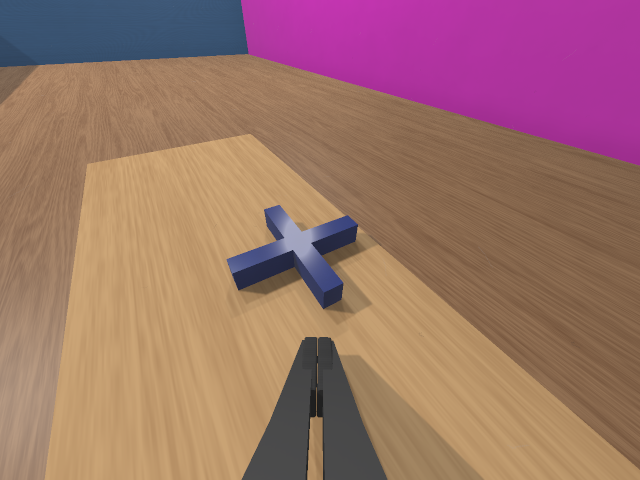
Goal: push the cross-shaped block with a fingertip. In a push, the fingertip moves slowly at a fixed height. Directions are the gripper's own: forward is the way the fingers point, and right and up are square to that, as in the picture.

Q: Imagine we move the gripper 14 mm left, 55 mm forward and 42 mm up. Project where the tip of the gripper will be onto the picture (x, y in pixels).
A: (301, 258)

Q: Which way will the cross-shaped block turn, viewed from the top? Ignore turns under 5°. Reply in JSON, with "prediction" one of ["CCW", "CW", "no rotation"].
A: {"prediction": "CCW"}
